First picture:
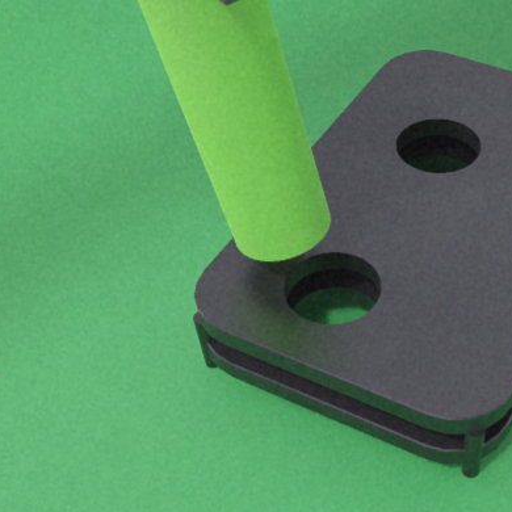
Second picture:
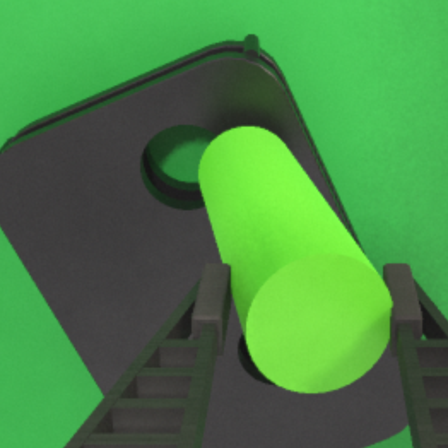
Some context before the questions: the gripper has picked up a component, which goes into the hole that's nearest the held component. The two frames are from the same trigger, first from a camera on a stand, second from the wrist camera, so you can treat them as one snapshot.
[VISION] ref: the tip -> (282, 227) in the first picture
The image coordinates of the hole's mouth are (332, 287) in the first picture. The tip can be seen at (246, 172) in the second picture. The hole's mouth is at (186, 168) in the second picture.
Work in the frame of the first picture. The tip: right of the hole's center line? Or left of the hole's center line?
Left
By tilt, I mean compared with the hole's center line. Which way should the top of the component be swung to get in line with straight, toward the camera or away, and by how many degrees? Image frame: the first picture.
Toward the camera, 5°
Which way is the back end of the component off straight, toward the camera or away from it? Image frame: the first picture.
Away from the camera, by 5°.
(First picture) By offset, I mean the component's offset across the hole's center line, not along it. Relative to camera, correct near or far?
Near
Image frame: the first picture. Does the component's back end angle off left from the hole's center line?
Yes
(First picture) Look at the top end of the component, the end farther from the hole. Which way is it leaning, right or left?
Left
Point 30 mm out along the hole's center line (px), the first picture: (325, 205)
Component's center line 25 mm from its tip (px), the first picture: (256, 152)
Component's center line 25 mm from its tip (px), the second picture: (260, 200)
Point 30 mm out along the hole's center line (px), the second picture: (177, 210)
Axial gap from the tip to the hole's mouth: 11 mm
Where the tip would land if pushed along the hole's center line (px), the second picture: (246, 158)
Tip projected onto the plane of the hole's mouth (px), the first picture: (286, 256)
